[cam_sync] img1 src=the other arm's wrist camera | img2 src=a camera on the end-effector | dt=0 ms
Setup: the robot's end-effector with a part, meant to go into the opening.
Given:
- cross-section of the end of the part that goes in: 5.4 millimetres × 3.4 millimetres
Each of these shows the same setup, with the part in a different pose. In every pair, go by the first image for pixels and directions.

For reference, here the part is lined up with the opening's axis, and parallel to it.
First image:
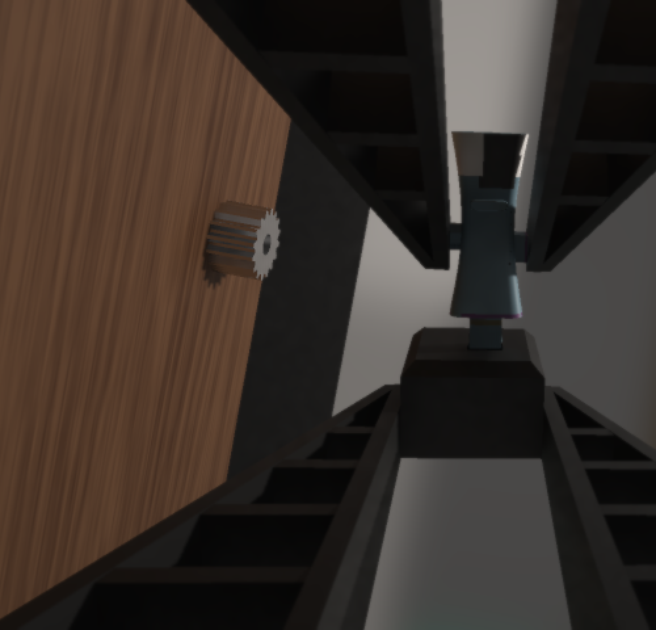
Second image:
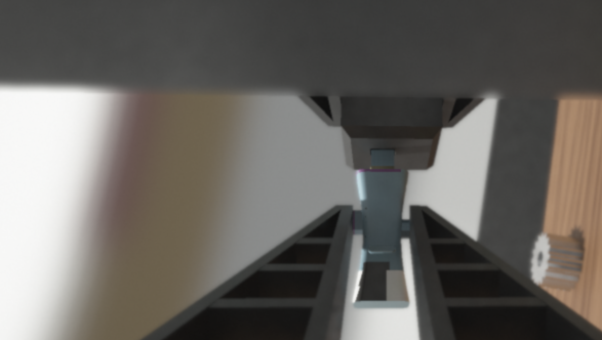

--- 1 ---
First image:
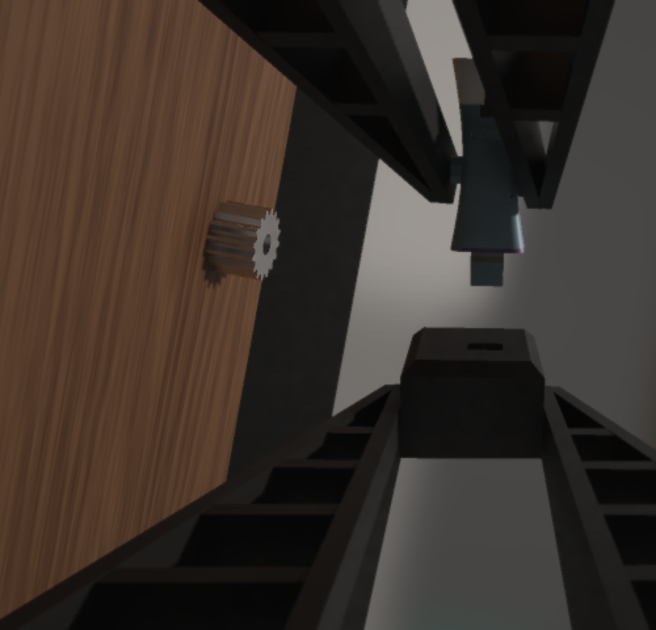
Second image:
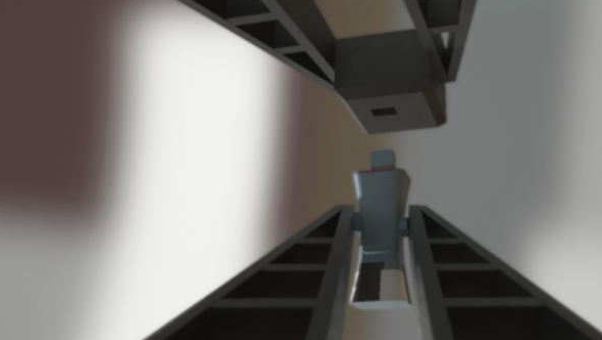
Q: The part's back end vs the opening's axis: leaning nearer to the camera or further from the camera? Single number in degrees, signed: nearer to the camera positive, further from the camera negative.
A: 0

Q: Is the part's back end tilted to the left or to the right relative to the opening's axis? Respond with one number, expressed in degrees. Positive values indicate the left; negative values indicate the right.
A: 0

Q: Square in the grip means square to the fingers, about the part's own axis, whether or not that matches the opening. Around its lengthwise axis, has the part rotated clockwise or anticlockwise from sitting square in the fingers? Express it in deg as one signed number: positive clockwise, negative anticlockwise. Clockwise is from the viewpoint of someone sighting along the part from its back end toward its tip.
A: -15

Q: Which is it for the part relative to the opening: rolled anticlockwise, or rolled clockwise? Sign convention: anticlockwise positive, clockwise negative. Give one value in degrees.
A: 0
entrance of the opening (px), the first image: [485, 346]
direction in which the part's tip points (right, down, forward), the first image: [-0.03, 0.97, 0.24]
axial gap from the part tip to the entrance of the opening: 10.9 mm

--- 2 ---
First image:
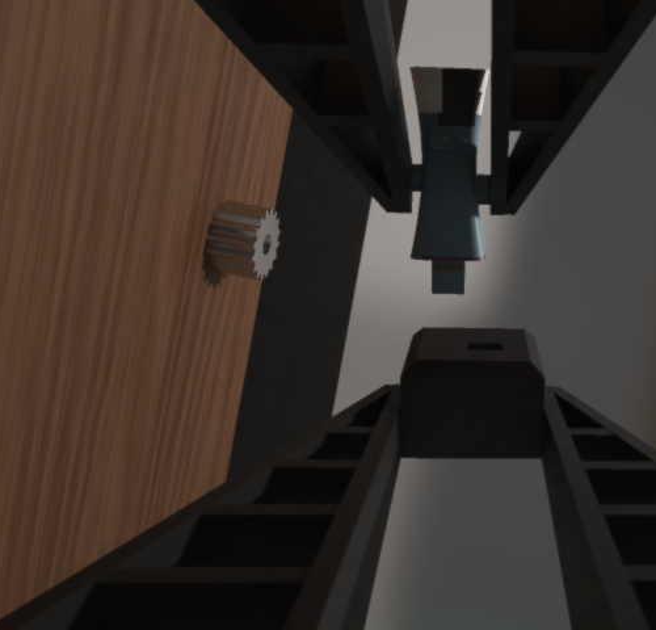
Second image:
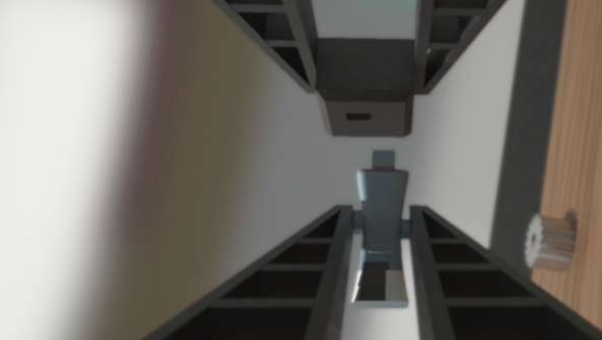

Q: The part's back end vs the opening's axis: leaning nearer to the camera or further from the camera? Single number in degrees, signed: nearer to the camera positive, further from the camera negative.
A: 0

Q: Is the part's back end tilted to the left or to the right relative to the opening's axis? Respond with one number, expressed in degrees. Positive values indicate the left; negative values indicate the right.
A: 0

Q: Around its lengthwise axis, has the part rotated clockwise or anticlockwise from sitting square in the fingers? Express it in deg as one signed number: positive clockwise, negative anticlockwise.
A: 0

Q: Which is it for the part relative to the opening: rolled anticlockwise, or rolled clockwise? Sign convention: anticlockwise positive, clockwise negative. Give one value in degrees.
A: -1
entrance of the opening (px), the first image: [485, 346]
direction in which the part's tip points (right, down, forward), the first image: [-0.03, 0.97, 0.24]
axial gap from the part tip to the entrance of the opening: 9.4 mm

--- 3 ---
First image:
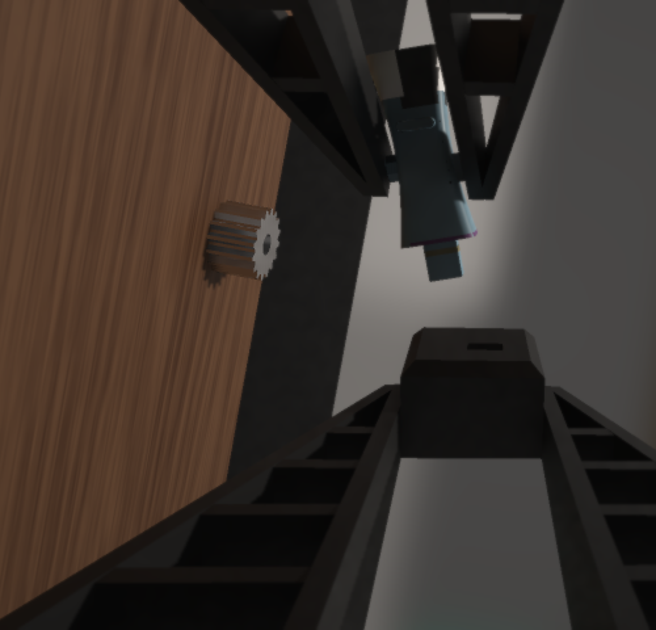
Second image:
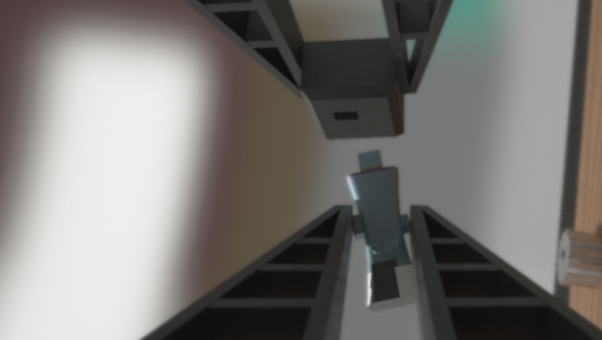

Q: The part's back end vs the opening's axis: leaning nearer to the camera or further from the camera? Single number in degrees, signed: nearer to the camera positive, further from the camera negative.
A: -4

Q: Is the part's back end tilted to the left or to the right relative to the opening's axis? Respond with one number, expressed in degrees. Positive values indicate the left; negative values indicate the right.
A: 11

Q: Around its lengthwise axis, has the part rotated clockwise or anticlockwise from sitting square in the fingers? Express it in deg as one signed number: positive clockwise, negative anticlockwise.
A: -4

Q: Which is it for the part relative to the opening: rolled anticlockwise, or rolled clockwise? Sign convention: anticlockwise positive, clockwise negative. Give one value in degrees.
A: -3
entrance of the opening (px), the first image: [485, 346]
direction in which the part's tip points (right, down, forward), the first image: [0.16, 0.97, 0.18]
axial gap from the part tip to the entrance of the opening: 12.2 mm
